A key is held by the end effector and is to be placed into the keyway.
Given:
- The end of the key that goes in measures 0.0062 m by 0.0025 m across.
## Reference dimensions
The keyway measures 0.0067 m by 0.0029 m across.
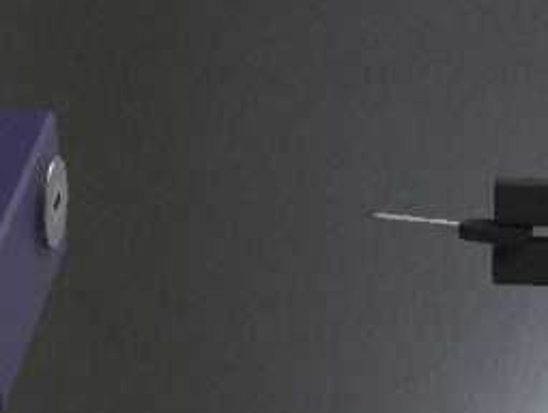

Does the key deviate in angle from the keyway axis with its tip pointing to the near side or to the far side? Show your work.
If it were straight, the key would be seen about 85° from end-on
It's seen about 74° from end-on
Its tail end leans 85 - 74 = 11° to the near side, so its tip points to the far side
=> far side
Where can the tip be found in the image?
[373, 219]
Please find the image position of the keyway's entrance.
[57, 202]
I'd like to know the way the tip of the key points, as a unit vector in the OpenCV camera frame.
[-0.95, -0.09, 0.29]
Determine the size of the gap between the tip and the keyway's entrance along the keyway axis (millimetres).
82.7
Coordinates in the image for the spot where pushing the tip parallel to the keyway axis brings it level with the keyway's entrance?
[57, 202]
